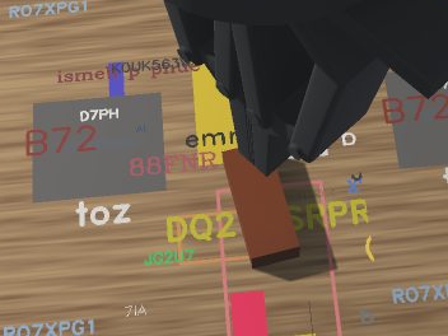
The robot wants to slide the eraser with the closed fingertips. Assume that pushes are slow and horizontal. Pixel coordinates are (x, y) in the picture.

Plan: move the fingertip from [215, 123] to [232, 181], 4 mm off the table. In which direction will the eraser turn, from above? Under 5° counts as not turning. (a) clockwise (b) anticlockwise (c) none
b
